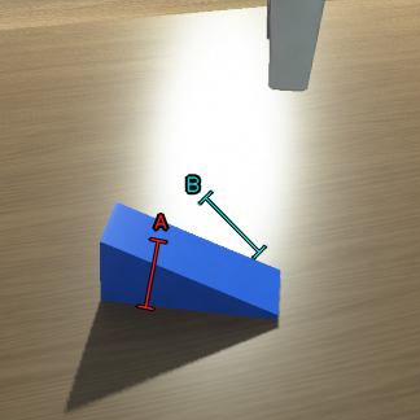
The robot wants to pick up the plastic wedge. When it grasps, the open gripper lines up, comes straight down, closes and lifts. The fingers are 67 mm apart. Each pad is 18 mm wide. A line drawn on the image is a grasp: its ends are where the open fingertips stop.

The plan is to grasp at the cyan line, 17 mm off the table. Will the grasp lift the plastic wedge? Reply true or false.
false
